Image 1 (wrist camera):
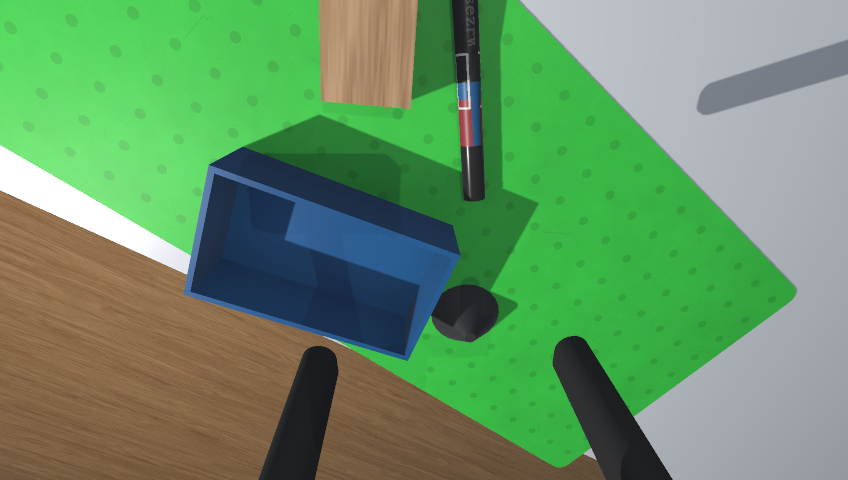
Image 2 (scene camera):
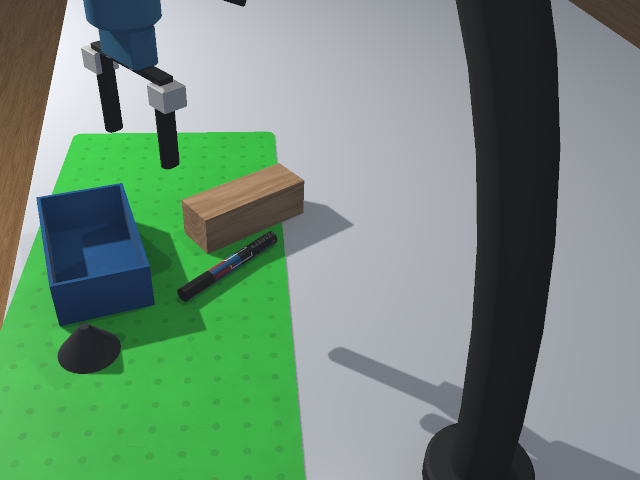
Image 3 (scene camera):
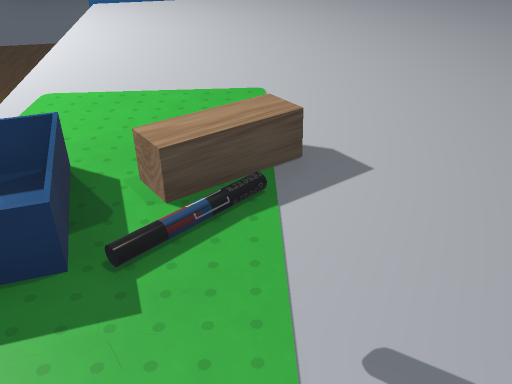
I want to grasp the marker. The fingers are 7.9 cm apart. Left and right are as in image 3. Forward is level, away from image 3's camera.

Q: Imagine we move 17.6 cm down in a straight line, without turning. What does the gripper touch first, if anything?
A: The tray
